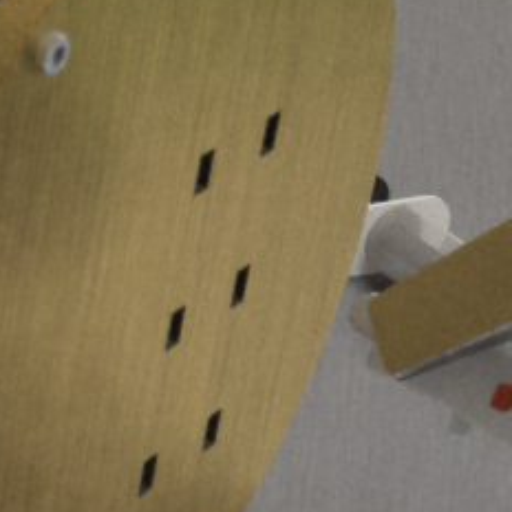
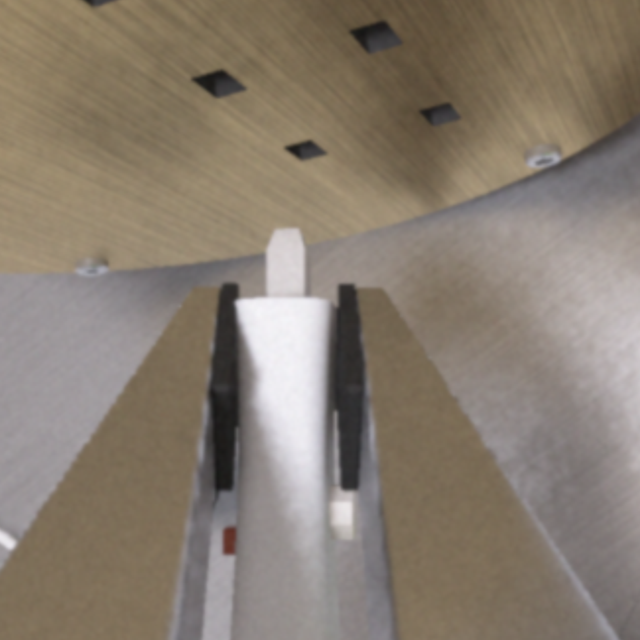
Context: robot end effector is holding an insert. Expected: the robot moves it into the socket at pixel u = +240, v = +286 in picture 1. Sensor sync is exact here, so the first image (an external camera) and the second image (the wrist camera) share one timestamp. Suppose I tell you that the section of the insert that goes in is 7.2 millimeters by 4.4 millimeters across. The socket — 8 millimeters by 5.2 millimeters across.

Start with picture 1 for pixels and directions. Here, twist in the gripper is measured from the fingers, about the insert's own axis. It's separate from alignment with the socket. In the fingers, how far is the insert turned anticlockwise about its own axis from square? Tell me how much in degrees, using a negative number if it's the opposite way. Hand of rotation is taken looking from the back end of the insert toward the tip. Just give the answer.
7
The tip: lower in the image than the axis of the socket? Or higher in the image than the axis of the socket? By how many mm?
4.4 mm higher
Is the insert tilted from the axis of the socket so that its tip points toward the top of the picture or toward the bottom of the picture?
Up
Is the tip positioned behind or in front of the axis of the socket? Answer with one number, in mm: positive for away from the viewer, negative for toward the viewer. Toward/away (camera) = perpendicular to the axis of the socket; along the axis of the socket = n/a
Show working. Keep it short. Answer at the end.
Picture 1: tip at [356, 305], socket at [240, 286]
Picture 2: tip at [289, 232], socket at [376, 37]
Let g be the gap along the axis, d the offset away from picture 1's camera, and s the offset downward in picture 1
s ≈ -4.4 mm
In picture 1 it looks 19.7 mm out along the axis: 0.93 g + 0.37 d = 19.7
In picture 2 it looks -13.6 mm across the axis (right is positive): 0.98 d - 0.22 s = -13.6
Solving: g = 27.1 mm, d = -14.9 mm
=> -14.9
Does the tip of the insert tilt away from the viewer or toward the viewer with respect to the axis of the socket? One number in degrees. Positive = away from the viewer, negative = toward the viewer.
6
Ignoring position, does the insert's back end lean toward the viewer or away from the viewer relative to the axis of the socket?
Toward
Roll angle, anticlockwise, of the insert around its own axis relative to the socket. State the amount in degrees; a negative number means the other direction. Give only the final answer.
-17
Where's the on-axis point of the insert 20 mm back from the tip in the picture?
[449, 357]
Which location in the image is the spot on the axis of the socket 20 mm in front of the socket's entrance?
[337, 324]
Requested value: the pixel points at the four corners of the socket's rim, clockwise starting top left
[237, 271], [251, 262], [243, 301], [229, 310]
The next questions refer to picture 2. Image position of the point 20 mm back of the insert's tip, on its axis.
[288, 405]
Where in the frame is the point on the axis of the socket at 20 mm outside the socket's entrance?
[398, 178]
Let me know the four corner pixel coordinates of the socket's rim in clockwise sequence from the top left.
[347, 30], [385, 19], [404, 44], [368, 54]
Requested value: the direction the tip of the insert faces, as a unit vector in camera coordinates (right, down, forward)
[0.00, -0.98, 0.21]
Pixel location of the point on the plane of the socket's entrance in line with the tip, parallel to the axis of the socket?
[265, 27]
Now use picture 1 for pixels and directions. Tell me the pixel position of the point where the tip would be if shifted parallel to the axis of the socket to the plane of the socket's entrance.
[220, 252]
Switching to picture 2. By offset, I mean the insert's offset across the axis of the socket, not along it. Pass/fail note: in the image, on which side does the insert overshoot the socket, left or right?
Left
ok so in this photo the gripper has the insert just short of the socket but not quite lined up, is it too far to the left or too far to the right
too far to the left
